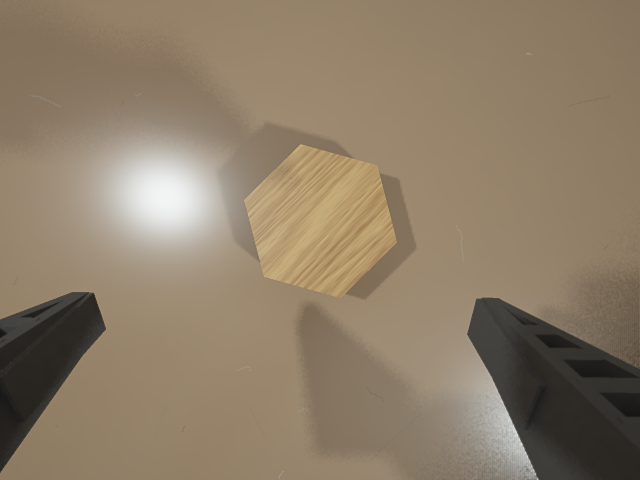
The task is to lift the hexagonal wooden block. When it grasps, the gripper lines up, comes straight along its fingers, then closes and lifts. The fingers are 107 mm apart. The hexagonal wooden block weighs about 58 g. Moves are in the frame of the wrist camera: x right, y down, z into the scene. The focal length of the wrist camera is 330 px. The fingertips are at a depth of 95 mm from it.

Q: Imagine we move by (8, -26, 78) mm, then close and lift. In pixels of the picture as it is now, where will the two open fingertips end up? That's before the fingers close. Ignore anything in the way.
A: (214, 229) and (417, 232)

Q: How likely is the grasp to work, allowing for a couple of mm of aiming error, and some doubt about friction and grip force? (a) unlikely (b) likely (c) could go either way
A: b
